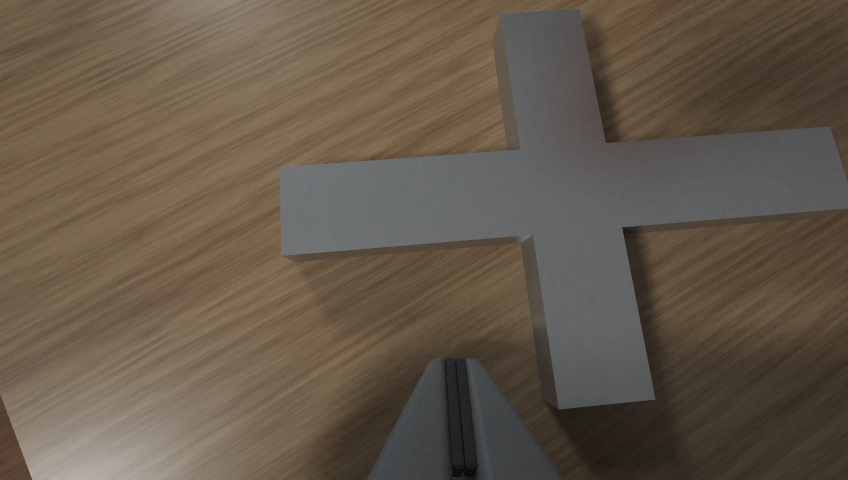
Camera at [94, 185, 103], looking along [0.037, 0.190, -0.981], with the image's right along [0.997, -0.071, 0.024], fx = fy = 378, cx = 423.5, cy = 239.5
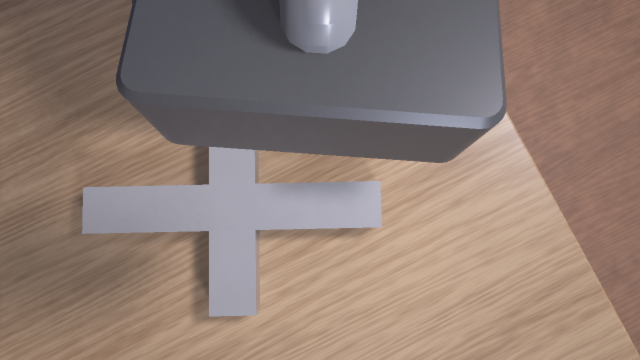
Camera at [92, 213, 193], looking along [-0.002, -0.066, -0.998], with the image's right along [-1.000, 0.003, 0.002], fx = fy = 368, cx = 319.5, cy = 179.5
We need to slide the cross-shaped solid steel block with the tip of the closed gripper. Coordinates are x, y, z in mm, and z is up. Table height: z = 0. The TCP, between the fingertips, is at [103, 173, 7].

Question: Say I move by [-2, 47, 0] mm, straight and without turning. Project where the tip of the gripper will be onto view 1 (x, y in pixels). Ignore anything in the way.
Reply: [430, 180]

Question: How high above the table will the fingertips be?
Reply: 7 mm

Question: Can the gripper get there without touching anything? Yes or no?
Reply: No
